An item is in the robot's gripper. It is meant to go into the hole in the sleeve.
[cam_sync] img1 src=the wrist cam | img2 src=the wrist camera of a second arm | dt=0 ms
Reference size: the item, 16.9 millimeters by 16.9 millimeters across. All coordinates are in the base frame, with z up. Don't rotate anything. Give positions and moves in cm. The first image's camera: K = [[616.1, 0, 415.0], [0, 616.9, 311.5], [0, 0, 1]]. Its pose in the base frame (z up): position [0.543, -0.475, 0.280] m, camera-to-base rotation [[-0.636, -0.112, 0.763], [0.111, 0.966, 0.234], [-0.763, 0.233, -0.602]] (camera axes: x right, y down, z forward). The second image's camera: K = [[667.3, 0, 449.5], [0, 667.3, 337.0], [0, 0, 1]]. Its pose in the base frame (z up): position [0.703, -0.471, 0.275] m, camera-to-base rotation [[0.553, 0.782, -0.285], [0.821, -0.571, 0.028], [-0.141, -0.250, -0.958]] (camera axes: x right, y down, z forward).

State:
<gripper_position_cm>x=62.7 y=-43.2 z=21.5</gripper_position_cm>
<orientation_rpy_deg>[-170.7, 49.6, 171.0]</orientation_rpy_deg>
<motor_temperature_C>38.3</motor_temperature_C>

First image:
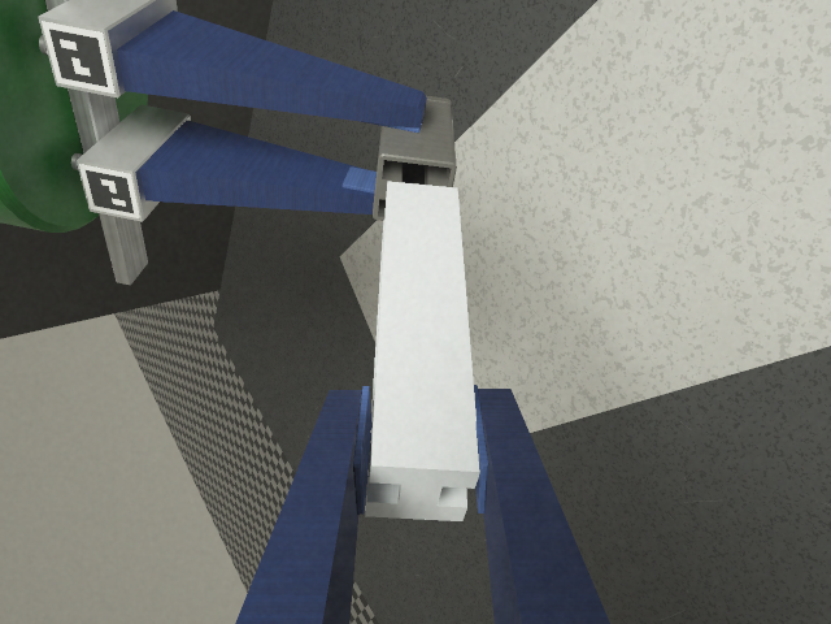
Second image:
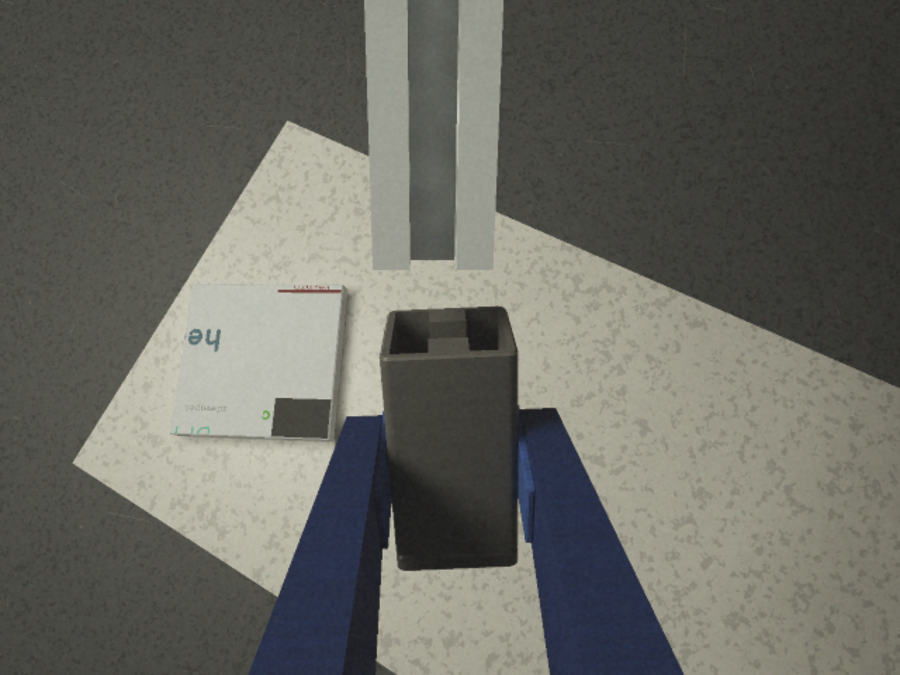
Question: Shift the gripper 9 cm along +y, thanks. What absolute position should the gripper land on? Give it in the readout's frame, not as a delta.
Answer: x=62.7 y=-34.2 z=21.5
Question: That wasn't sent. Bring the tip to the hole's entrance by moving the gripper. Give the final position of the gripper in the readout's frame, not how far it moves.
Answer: x=63.6 y=-43.6 z=20.8
